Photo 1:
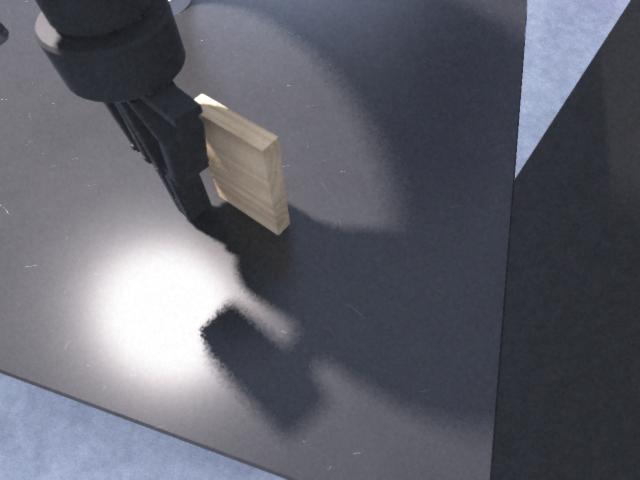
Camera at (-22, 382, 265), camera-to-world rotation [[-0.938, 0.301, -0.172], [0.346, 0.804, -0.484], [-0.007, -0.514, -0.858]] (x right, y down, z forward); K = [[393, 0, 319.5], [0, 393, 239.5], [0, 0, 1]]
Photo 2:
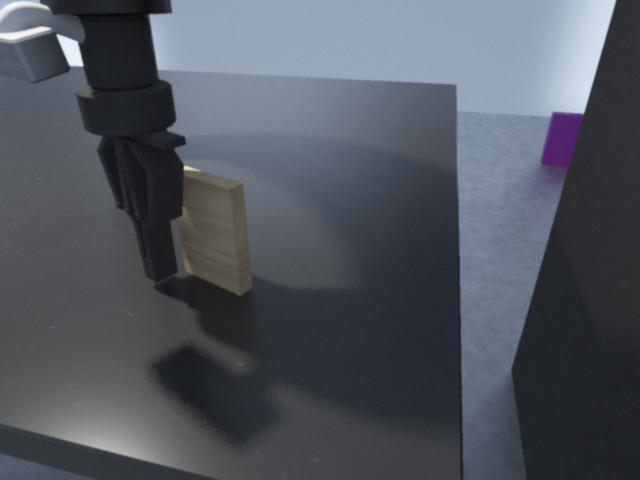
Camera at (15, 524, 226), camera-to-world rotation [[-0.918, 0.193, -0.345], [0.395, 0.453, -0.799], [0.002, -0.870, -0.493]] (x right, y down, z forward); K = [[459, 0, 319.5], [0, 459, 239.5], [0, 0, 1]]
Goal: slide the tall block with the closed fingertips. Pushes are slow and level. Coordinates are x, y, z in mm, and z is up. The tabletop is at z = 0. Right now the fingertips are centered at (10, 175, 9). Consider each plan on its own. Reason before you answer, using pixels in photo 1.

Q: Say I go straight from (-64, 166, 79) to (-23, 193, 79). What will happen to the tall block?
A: Center of mass: (243, 171)
Path: (270, 108) to (220, 150)
The push is 79 mm up, and the edge of the base is 7 mm past the center of mass.
Tipping takes table friction over about 0.1, and most tables have more.
Answer: It starts to tip over.

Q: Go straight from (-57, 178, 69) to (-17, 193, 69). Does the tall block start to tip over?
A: Center of mass: (243, 171)
Path: (267, 133) to (214, 165)
The push is 69 mm up, and the edge of the base is 8 mm past the center of mass.
Tipping takes table friction over about 0.1, and most tables have more.
Answer: Yes
